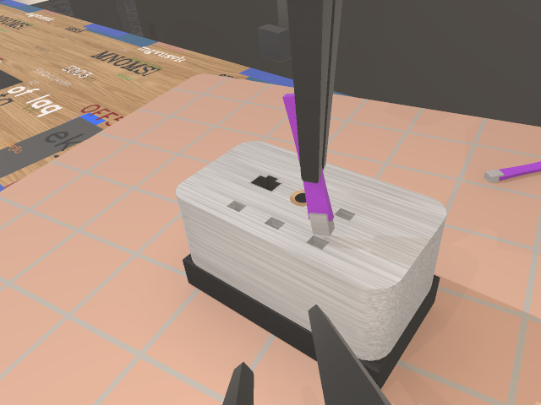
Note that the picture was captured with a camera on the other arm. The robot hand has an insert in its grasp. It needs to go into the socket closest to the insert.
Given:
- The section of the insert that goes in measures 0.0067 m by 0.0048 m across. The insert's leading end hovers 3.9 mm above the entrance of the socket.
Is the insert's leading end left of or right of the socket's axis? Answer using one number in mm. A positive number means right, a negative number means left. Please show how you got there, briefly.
Tip at (324,231), socket at (317,242)
Gap along the axis ≈ 3.9 mm
Pushed straight in, it lands at (324,239)
Its miss has a component of 6.2 px right
Scale that way ≈ 2.72 px/mm
Offset = 6.2 / 2.72 = 2.3 mm
=> 2.3
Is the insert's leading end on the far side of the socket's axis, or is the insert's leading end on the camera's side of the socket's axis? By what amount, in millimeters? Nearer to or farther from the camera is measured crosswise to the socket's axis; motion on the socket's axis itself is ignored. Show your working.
Tip at (324,231), socket at (317,242)
Gap along the axis ≈ 3.9 mm
Pushed straight in, it lands at (324,239)
Its miss has a component of 2.8 px away from the camera
Scale that way ≈ 1.83 px/mm
Offset = 2.8 / 1.83 = 1.5 mm
=> far side, 1.5 mm
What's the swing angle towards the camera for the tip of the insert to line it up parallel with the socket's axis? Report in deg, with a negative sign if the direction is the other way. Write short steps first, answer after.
If it were straight, the insert would be seen about 49° from end-on
It's seen about 55° from end-on
Its tail end leans 55 - 49 = 6° away from the camera, so its tip points towards the camera
=> -6
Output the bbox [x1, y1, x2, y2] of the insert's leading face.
[313, 227, 334, 236]
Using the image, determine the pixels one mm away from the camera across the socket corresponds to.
1.8
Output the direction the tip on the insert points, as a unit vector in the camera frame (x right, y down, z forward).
[0.22, 0.84, 0.49]
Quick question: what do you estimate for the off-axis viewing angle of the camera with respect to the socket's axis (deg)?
47°
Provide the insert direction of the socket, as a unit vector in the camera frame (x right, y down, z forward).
[0.07, 0.79, 0.61]
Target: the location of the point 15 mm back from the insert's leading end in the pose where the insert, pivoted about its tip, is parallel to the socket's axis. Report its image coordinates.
(323,199)
